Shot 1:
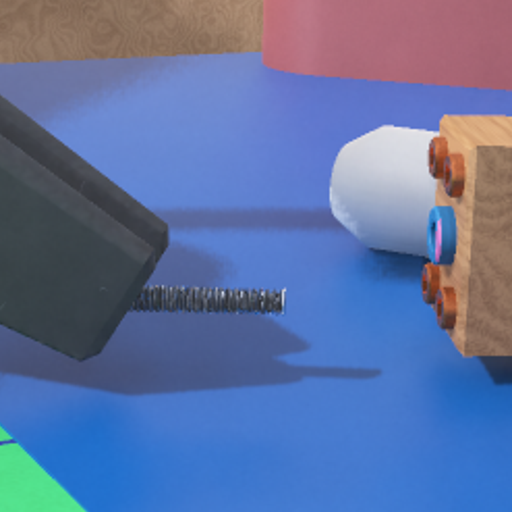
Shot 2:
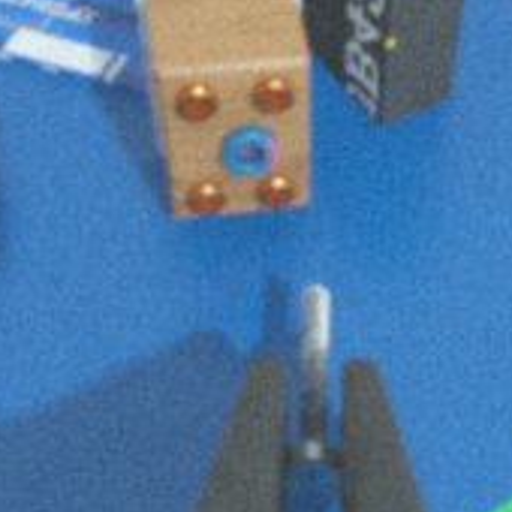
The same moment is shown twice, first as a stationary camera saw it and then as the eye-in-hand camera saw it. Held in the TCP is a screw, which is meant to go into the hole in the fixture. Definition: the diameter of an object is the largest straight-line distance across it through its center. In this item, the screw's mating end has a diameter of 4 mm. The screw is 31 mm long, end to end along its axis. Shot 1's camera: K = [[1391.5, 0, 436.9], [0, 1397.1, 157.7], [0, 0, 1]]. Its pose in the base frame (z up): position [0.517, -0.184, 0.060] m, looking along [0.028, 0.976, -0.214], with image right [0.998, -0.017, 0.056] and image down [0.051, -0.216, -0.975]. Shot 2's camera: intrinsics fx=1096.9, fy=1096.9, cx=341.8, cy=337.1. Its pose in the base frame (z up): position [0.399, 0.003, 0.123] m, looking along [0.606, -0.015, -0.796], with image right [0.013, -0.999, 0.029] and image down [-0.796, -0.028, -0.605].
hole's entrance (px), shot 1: [432, 235]
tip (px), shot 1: [285, 302]
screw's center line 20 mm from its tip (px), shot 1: [143, 298]
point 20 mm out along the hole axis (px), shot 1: [297, 235]
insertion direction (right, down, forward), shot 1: [0.98, 0.01, 0.21]
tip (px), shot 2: [315, 294]
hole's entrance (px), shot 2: [250, 157]
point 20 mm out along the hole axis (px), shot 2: [267, 254]
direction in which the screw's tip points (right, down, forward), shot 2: [0.00, -0.81, 0.59]
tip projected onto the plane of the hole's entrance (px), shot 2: [294, 189]
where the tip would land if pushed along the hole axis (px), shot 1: [438, 300]
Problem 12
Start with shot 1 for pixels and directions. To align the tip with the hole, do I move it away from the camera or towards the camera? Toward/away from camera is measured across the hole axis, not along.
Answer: away
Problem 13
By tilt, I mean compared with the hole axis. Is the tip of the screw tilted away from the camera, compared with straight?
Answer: No
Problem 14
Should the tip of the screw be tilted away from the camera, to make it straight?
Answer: Yes
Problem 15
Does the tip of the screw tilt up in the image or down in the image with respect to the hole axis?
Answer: down
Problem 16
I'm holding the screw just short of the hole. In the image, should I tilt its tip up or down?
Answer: Up
